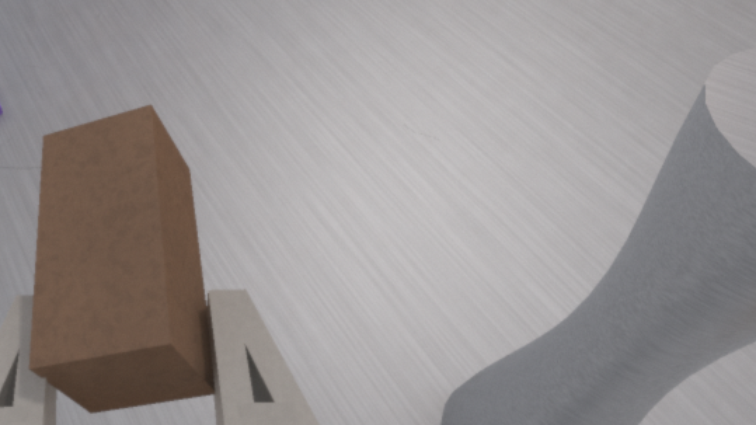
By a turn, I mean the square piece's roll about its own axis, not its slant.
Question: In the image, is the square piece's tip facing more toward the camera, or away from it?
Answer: away
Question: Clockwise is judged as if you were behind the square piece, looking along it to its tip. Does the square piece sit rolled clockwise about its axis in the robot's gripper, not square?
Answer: no
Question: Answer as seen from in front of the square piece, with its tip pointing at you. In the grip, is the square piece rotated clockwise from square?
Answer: yes
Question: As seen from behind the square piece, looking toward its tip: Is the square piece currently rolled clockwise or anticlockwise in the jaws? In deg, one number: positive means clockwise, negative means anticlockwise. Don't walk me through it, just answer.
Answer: -20
